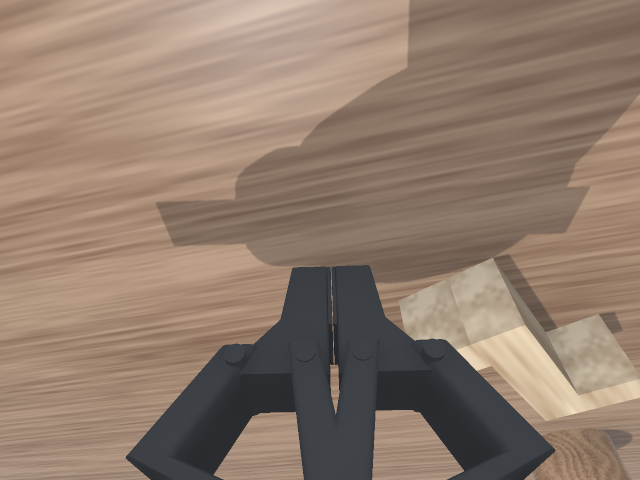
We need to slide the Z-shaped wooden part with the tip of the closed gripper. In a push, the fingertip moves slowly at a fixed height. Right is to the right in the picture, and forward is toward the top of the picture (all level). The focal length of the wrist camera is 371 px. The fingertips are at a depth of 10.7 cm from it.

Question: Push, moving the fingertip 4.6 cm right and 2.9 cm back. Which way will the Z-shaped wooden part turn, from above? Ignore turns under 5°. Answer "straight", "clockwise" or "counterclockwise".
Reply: straight

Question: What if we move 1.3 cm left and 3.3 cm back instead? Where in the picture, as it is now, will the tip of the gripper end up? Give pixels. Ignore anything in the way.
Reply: (291, 351)

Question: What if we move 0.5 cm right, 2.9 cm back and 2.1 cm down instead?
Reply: (341, 295)

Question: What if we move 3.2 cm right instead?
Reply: (443, 289)

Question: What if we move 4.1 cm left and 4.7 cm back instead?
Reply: (219, 370)

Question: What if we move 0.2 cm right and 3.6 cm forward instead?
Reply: (346, 184)

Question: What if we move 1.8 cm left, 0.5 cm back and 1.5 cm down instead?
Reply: (274, 263)
